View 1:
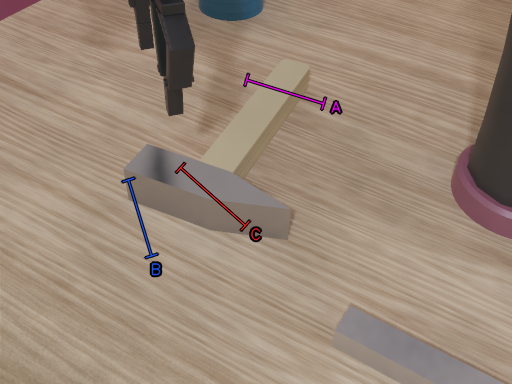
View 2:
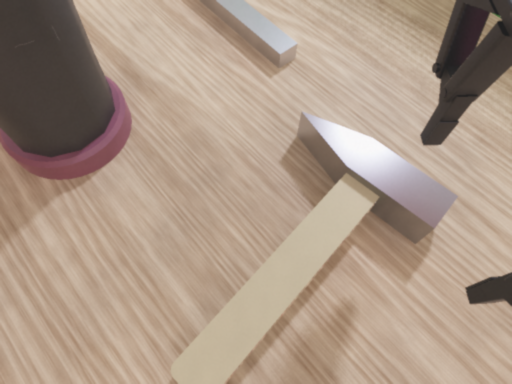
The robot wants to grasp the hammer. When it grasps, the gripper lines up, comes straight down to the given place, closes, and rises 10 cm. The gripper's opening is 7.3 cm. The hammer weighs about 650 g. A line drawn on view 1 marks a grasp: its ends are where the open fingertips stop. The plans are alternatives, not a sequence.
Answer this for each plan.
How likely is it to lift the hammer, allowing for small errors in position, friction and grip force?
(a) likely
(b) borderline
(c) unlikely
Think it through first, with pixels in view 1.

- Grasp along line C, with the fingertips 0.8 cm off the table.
Open fingertips: (180, 167) and (245, 225)
Way in: a finger hits the hammer at (244, 204).
Answer: c

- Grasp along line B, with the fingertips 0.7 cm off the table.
Open fingertips: (128, 179) and (151, 255)
Way in: clear.
The fingers overlap it by 2.2 cm from their tips.
They meet a corner or a slope.
That's too steep for friction to hold.
Answer: c
